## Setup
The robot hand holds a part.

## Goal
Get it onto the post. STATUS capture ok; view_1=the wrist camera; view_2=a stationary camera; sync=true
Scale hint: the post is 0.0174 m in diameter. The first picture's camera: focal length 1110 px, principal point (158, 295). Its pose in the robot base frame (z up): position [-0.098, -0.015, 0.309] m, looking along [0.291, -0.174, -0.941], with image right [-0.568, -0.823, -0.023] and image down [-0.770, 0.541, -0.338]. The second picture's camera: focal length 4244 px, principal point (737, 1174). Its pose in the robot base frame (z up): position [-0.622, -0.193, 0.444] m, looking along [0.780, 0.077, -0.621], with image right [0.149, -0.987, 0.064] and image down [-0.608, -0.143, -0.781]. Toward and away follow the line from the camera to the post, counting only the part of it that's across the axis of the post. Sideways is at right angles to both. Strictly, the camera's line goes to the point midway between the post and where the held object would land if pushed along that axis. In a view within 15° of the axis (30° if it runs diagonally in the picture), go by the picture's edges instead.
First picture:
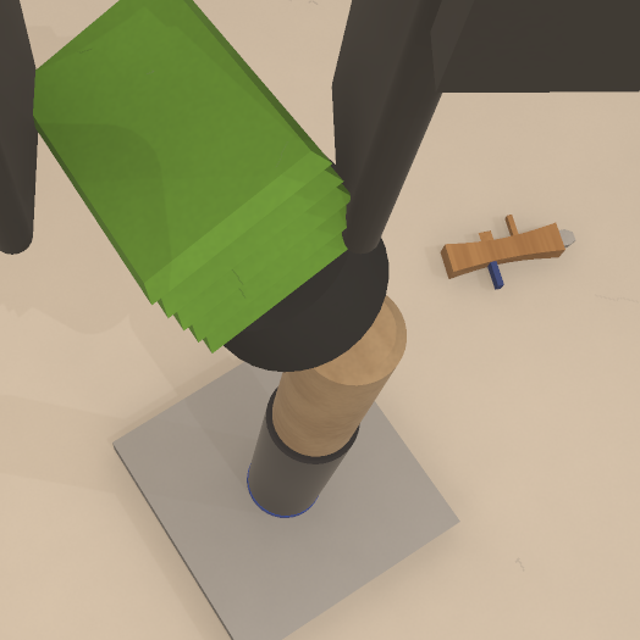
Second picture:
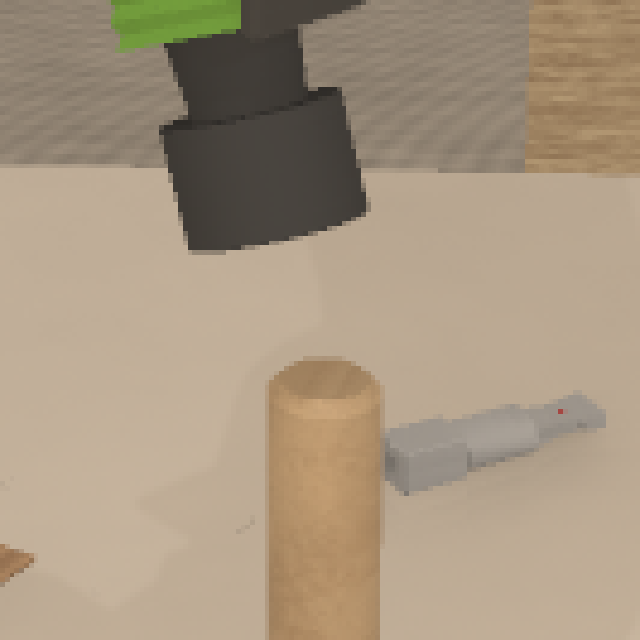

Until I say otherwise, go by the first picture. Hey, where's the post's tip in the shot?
(353, 328)
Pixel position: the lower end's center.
(294, 280)
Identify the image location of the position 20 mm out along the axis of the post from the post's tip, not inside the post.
(374, 285)
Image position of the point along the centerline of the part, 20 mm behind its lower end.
(245, 224)
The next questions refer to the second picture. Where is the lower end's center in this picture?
(278, 230)
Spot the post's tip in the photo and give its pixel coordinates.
(324, 378)
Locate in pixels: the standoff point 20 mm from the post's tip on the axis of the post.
(325, 255)
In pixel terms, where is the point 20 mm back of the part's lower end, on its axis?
(246, 93)
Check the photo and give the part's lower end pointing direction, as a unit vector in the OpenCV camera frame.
[0.20, 0.92, 0.35]
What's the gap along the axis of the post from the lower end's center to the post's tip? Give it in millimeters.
19.4 mm
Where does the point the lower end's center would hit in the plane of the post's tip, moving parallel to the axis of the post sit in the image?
(279, 349)
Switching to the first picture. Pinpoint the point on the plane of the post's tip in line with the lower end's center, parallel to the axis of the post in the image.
(283, 323)
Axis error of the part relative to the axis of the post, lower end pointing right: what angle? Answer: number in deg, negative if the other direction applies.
22
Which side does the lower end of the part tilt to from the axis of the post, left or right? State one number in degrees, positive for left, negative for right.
-22
